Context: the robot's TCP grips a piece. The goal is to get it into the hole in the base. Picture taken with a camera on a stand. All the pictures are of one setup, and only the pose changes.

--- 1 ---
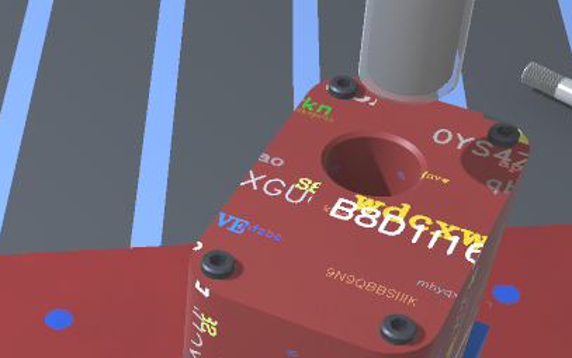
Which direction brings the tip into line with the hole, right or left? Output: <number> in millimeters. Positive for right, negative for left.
-2.6
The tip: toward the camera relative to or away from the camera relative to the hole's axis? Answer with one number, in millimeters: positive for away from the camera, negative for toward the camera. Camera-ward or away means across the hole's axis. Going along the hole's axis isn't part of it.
-0.2
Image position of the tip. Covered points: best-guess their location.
[407, 78]
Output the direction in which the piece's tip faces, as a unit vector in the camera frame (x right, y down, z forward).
[0.06, 0.66, 0.75]

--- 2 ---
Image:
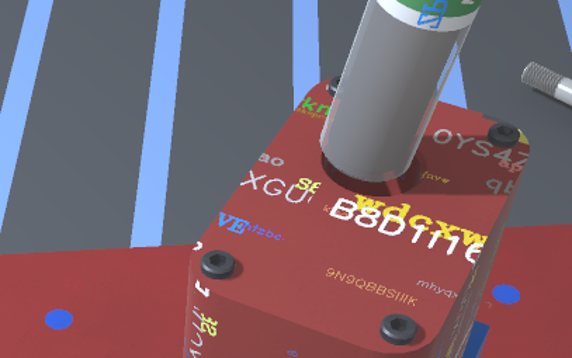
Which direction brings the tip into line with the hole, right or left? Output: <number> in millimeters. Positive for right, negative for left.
2.0
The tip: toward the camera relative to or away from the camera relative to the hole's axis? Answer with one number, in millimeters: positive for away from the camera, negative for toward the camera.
-1.0
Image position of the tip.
[363, 153]
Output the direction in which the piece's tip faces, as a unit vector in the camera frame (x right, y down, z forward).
[-0.14, 0.60, 0.79]

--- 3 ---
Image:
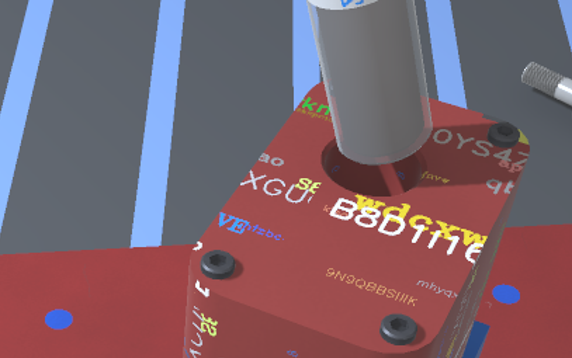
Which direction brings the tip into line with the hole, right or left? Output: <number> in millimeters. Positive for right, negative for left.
-1.0
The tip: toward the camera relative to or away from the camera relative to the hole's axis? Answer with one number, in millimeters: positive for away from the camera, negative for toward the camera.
1.5
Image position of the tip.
[385, 138]
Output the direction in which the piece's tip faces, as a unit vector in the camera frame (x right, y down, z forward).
[0.31, 0.65, 0.70]
